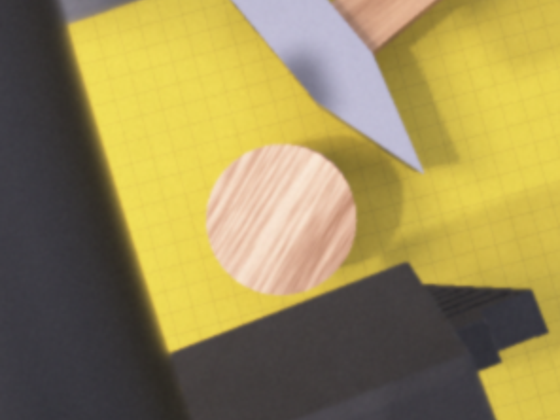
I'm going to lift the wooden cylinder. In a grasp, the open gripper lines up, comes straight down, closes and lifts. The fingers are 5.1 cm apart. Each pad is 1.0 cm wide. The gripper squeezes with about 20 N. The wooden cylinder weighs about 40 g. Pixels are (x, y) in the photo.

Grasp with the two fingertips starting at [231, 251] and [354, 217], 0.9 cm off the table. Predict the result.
A finger hits the wooden cylinder on the way in.
